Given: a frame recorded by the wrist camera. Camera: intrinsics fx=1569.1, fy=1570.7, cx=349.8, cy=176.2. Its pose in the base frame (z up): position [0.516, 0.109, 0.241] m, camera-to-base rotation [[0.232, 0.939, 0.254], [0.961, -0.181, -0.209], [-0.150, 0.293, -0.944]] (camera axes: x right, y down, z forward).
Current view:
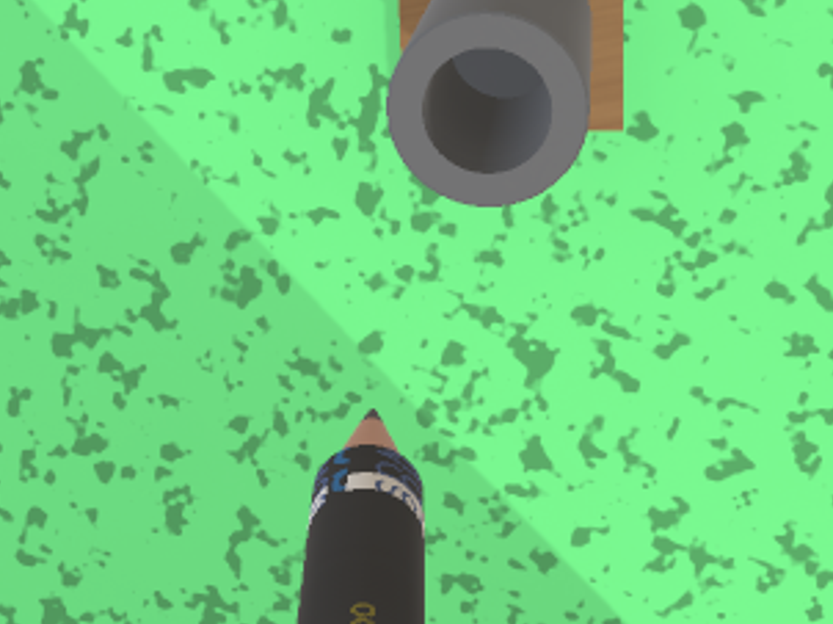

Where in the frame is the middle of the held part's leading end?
(372, 413)
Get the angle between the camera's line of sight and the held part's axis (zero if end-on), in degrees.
27°
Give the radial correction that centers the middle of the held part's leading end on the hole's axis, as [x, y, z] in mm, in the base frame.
[-26.2, 17.2, 0.0]
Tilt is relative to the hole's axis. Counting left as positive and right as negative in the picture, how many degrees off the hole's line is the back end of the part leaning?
-7°
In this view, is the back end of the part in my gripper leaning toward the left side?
No
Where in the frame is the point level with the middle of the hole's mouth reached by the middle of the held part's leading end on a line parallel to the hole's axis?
(398, 330)
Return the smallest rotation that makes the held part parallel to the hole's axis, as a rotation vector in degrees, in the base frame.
[6, -3, 0]
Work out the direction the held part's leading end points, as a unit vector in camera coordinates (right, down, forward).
[0.04, -0.32, 0.95]
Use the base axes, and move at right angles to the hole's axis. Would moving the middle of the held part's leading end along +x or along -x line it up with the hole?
-x
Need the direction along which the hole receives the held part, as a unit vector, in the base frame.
[0.00, 0.00, -1.00]
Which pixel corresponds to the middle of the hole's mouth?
(486, 111)
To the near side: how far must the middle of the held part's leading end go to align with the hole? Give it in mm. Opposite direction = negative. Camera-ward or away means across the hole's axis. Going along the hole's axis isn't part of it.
+31.3
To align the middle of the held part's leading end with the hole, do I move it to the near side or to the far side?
near side
